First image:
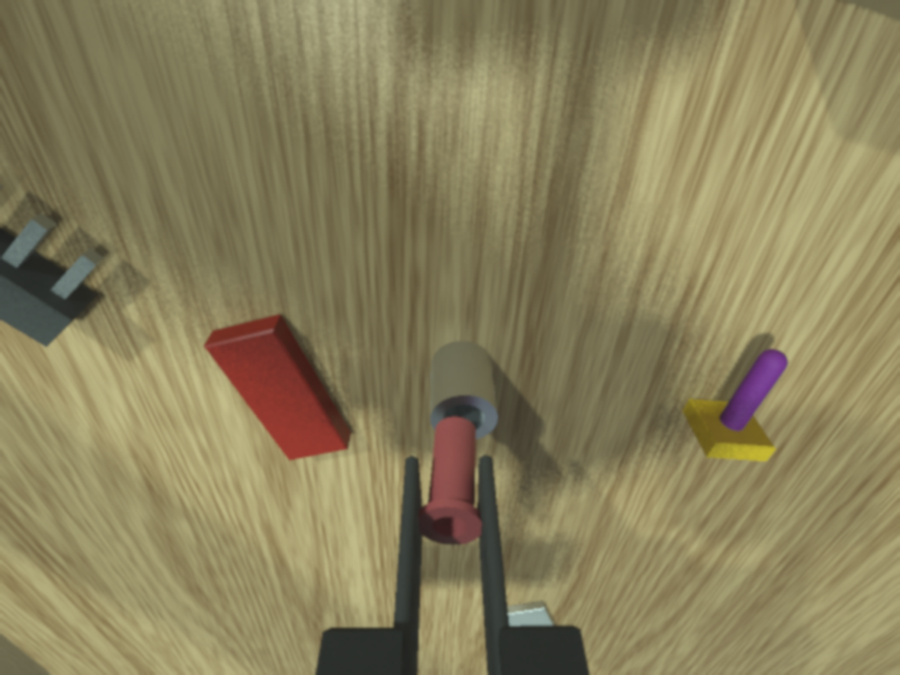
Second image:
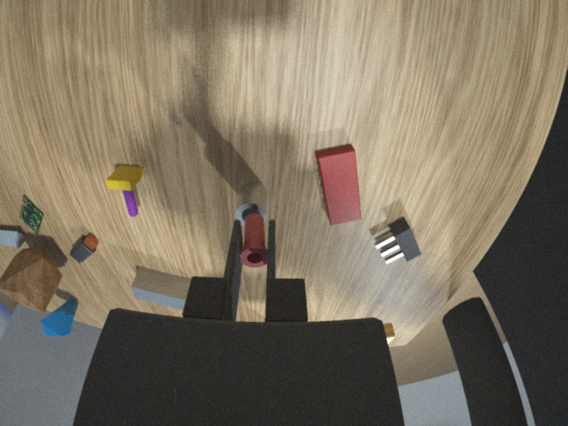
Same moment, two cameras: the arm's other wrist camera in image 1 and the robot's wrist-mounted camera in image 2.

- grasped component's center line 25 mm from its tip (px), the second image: x=254, y=253
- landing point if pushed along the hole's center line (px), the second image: x=255, y=216
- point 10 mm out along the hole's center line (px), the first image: x=465, y=448
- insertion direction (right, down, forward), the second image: [0.00, -0.62, 0.79]
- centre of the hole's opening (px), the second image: x=251, y=216
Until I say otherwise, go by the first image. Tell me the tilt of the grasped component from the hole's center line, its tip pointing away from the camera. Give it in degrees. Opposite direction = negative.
1
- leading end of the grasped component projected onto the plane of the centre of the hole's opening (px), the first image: x=455, y=419
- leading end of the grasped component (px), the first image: x=455, y=431
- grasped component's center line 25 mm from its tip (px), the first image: x=450, y=514
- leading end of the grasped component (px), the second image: x=254, y=220
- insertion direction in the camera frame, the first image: [0.00, -0.61, 0.79]
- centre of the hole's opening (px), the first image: x=463, y=419
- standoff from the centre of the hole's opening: 4.3 mm
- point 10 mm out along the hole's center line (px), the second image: x=249, y=227
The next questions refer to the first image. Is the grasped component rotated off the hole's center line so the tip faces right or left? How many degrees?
right, 4°
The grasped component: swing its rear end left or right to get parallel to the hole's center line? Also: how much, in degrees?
right, 4°
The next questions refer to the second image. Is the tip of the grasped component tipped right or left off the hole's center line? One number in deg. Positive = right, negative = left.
-4
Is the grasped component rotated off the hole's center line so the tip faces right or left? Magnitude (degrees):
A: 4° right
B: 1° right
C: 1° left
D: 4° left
D
